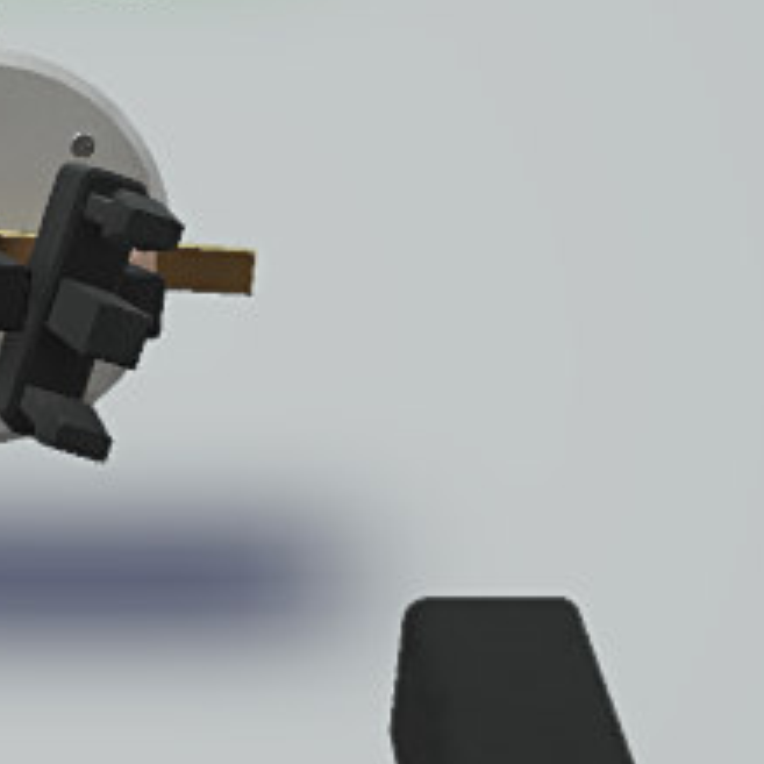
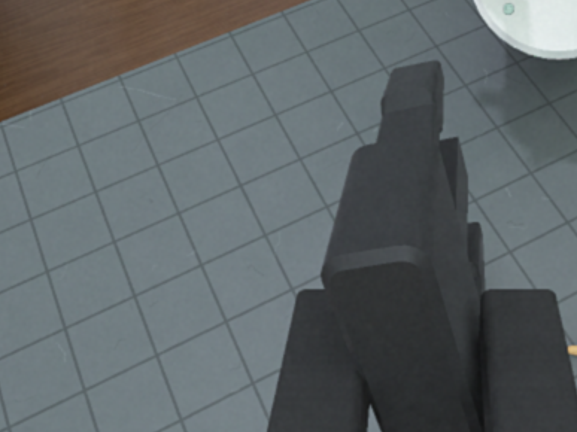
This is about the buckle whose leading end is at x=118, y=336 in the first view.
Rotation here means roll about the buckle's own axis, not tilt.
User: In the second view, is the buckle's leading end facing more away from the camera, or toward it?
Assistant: Away
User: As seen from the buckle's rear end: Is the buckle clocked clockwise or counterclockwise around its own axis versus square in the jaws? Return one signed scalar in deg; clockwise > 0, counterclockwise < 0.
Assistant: -14
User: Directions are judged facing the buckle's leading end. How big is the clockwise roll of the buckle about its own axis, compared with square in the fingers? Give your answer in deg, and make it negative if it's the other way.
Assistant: 14
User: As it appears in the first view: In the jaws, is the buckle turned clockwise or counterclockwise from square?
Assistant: Clockwise
